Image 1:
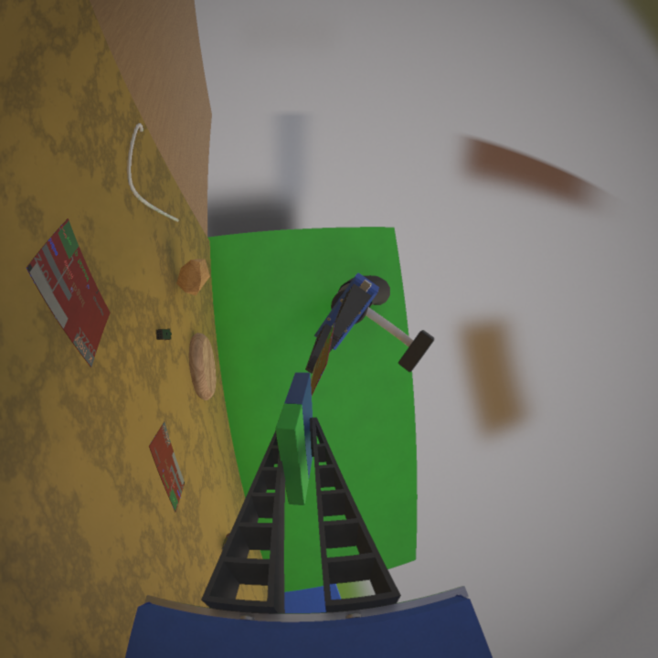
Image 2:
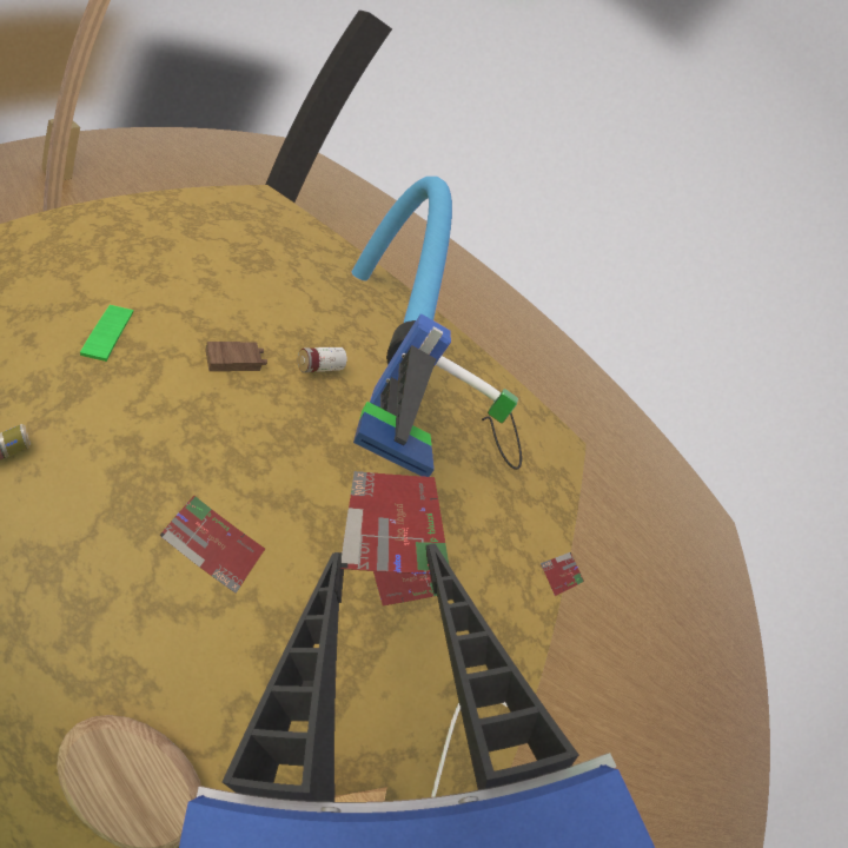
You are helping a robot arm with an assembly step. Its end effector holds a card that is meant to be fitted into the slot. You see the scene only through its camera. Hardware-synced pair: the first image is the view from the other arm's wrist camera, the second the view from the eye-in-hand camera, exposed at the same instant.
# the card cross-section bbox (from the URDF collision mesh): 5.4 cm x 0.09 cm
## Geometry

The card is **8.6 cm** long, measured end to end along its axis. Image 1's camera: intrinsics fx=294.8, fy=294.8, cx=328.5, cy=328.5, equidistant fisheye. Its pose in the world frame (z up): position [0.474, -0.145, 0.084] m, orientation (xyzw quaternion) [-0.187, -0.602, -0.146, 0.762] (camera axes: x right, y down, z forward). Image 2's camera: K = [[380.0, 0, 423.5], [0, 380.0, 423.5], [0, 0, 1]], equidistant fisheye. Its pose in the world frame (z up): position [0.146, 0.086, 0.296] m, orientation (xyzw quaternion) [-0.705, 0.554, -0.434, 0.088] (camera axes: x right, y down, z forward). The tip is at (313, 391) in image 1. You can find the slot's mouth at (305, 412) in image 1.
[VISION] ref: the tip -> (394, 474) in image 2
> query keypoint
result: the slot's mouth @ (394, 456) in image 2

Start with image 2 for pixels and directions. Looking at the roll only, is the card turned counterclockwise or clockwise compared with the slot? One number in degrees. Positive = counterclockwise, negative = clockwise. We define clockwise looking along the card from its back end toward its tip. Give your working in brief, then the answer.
Across its tip, its midline runs from (356, 471) to (432, 477)
Matched to the slot, that would run from (360, 458) to (427, 489)
So it's rolled about 24° counterclockwise
Answer: 24
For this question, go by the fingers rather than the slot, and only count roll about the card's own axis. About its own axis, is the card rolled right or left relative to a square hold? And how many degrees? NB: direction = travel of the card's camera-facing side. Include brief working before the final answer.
Across its tip, its midline runs from (356, 471) to (432, 477)
Square in the fingers, that would run from (356, 477) to (432, 472)
So it's rolled about 10° right
Answer: Right, 10°
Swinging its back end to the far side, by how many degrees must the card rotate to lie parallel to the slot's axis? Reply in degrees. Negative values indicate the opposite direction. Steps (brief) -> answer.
If it were straight, the card would be seen about 34° from end-on
It's seen about 34° from end-on
Its back end leans 34 - 34 = 0°
Answer: 0
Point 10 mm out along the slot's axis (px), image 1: (307, 404)
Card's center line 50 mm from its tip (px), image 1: (320, 361)
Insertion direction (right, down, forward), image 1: [-0.07, 0.34, -0.94]
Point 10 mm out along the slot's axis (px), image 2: (393, 463)
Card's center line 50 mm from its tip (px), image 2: (395, 524)
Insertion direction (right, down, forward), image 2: [-0.03, -0.44, 0.90]
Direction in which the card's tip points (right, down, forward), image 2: [-0.07, -0.44, 0.89]
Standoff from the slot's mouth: 27.3 mm
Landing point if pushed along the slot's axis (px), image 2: (395, 453)
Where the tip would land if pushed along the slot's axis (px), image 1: (308, 412)
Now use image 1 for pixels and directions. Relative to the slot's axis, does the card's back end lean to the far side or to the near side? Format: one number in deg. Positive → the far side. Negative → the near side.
-2
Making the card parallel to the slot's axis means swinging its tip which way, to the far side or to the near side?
Near side
